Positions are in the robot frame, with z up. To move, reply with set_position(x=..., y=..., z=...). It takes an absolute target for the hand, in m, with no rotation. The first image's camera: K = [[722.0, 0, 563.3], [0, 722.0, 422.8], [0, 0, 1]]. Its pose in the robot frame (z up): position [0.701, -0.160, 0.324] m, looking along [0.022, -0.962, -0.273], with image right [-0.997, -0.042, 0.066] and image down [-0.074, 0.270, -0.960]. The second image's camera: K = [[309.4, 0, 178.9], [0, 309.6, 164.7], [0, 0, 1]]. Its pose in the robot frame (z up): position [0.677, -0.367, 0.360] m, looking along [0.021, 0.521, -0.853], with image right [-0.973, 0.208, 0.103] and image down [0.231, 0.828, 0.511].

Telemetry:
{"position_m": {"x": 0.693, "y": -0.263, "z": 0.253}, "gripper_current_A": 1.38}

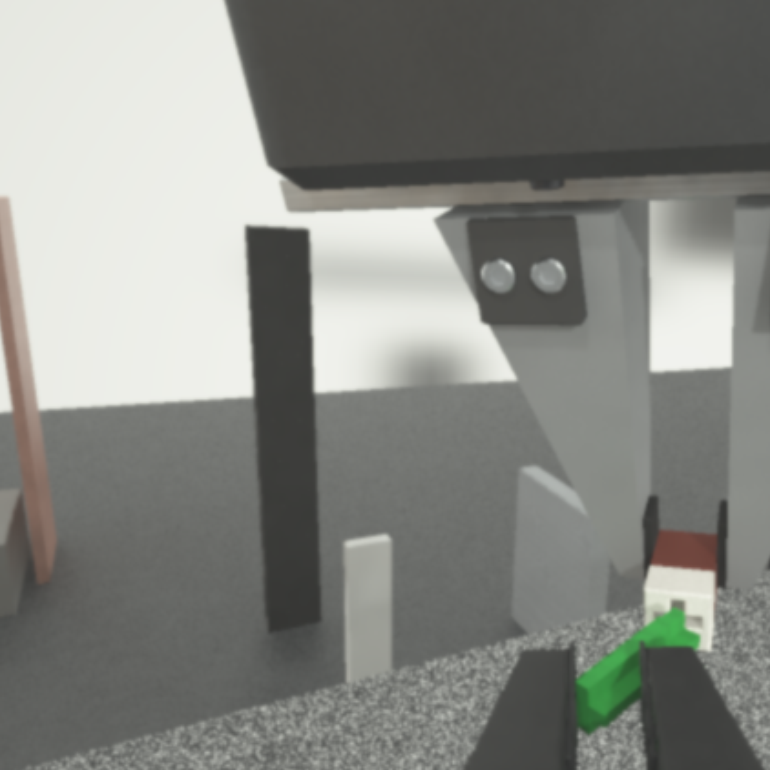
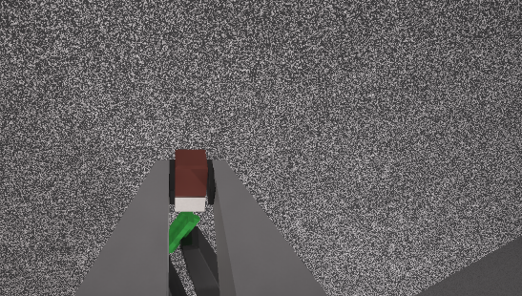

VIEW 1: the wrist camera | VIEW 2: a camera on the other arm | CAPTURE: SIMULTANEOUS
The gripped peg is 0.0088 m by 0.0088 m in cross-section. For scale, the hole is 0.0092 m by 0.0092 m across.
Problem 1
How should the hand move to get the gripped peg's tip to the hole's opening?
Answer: set_position(x=0.692, y=-0.269, z=0.251)
